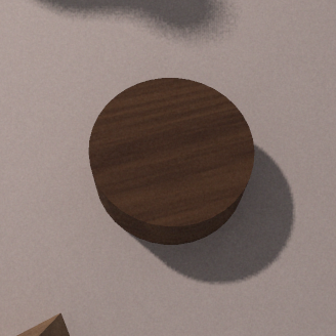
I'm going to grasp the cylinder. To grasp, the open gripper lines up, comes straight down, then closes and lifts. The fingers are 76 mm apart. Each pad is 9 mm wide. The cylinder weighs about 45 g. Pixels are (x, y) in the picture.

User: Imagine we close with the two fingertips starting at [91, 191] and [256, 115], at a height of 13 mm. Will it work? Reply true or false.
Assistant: true
